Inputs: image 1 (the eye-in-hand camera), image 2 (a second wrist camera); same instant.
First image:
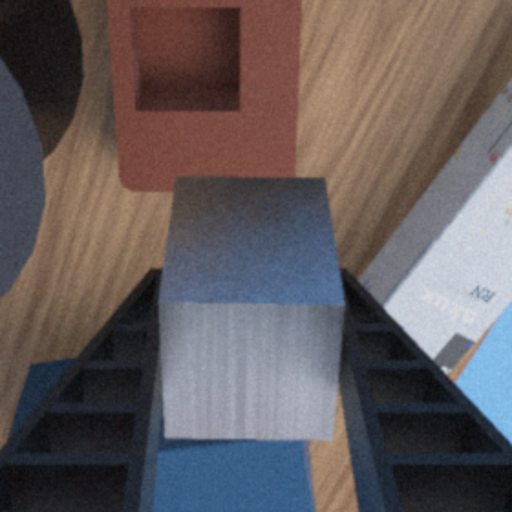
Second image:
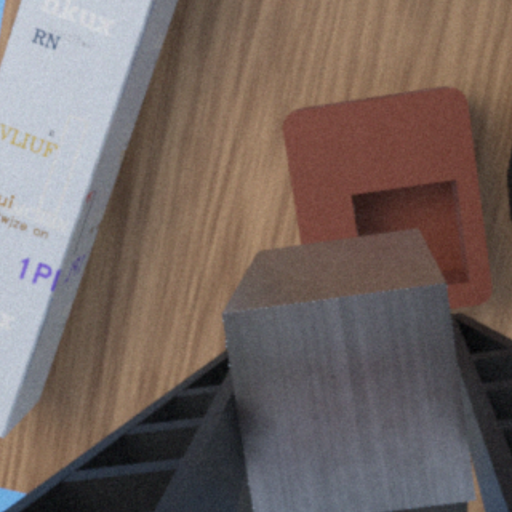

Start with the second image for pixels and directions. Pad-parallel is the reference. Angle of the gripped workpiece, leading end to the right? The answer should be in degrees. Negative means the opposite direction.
-1

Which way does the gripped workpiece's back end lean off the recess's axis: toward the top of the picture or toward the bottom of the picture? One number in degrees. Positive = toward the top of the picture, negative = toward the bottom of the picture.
2

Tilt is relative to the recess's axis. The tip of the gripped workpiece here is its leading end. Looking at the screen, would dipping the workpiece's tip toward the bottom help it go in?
No

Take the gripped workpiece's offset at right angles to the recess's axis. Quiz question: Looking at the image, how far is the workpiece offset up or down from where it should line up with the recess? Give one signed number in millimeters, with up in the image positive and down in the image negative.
+4.4 mm

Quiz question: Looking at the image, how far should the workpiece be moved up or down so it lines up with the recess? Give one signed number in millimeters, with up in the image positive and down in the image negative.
-4.4 mm
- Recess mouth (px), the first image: (186, 61)
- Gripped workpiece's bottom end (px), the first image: (249, 240)
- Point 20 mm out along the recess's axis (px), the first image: (183, 87)
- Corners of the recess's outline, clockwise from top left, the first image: (129, 7), (240, 7), (240, 111), (135, 111)
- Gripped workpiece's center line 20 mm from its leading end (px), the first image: (249, 300)
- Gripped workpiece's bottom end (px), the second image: (349, 318)
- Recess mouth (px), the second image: (410, 238)
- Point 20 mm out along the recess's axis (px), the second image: (416, 255)
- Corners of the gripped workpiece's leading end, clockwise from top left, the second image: (258, 250), (418, 228), (440, 384), (282, 405)
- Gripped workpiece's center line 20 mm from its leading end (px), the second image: (349, 355)
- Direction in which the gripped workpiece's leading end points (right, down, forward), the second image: [0.03, -0.09, 1.00]
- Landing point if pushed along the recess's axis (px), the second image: (351, 222)
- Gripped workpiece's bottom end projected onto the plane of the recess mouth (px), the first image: (244, 84)
